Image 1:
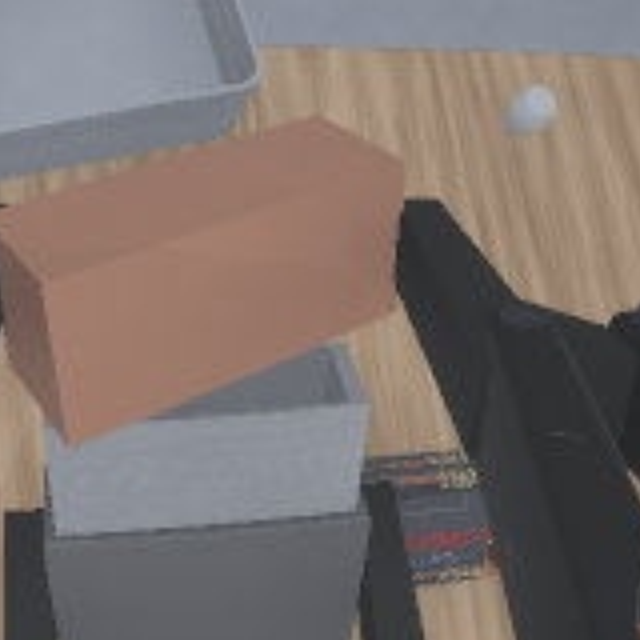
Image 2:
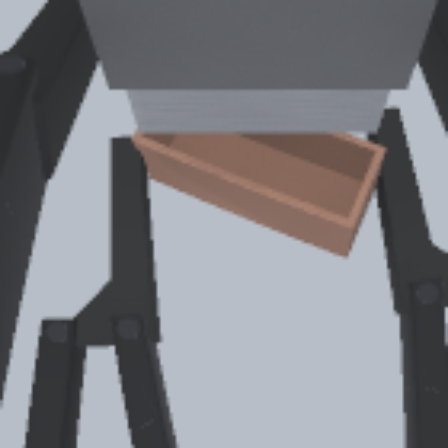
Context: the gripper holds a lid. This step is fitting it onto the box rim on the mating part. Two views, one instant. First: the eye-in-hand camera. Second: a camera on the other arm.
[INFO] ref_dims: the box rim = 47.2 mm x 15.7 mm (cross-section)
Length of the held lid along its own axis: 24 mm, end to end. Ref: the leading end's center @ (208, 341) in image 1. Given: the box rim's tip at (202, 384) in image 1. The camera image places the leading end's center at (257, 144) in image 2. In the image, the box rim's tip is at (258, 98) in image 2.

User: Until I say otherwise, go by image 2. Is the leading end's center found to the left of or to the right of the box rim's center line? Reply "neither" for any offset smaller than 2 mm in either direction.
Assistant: neither

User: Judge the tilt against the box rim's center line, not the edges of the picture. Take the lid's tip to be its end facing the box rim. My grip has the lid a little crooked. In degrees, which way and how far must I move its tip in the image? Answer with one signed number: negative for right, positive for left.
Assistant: -3°
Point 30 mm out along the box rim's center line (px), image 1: (203, 204)
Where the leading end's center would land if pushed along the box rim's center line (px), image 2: (257, 121)
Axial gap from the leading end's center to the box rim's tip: 11.5 mm
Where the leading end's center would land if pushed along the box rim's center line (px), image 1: (208, 406)
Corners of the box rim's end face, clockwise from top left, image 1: (43, 362), (345, 342), (370, 404), (42, 428)

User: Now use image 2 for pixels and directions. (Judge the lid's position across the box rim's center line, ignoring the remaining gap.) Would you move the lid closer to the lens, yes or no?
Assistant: No

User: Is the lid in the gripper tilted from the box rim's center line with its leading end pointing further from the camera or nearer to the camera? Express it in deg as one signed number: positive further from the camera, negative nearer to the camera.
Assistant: 0
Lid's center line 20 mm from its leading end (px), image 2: (261, 177)

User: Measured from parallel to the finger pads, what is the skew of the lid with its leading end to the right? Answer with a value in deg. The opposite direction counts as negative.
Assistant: -2

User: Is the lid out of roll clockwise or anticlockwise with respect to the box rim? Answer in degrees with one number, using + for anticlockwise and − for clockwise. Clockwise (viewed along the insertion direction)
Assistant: 24

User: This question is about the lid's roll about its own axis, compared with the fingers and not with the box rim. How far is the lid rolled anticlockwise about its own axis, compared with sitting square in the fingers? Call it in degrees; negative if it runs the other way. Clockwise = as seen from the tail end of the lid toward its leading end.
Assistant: 31

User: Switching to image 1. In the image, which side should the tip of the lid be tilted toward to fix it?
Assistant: Left

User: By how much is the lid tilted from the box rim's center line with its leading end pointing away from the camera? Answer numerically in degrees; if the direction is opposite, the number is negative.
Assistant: 0
